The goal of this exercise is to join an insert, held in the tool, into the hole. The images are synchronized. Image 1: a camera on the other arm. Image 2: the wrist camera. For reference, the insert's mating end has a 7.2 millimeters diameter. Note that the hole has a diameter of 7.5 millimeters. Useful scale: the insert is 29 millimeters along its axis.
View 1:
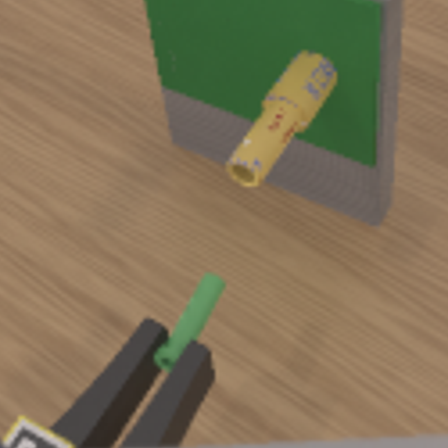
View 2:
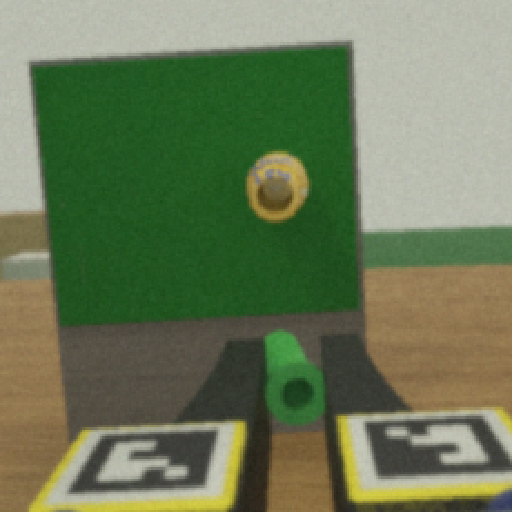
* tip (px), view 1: [214, 281]
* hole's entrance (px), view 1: [242, 174]
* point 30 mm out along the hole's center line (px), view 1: [186, 254]
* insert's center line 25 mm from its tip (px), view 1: [176, 352]
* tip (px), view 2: [279, 349]
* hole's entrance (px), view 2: [275, 195]
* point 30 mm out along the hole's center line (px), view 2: [271, 212]
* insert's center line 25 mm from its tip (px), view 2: [294, 386]
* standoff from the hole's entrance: 20.3 mm
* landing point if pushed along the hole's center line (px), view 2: [281, 321]
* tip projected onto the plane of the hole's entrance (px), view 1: [248, 229]
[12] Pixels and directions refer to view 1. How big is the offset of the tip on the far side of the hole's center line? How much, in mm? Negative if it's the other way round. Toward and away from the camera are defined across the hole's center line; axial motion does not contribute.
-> 25.4
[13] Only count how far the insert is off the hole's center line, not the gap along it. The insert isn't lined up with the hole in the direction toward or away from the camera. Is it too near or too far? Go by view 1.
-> Too far
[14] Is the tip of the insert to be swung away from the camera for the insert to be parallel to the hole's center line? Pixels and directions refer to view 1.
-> no
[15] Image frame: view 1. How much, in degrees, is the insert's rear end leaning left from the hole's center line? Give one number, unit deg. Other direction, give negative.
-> -4.5
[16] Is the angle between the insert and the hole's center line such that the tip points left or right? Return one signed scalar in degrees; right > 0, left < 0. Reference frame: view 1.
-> -4.5
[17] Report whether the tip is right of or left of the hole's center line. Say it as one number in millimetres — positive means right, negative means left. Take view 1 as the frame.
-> 10.5
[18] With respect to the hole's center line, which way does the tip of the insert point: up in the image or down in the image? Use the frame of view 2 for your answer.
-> down
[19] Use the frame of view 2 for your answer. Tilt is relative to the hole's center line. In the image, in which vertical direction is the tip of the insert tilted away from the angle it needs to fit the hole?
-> Down
